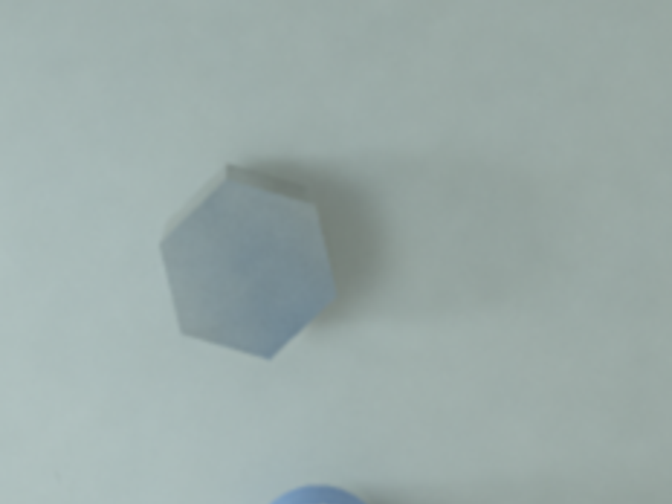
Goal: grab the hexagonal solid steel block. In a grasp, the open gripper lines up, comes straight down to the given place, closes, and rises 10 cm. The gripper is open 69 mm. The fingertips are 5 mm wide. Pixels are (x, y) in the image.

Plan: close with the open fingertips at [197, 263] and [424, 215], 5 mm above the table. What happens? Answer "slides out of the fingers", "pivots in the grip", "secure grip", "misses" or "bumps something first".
bumps something first
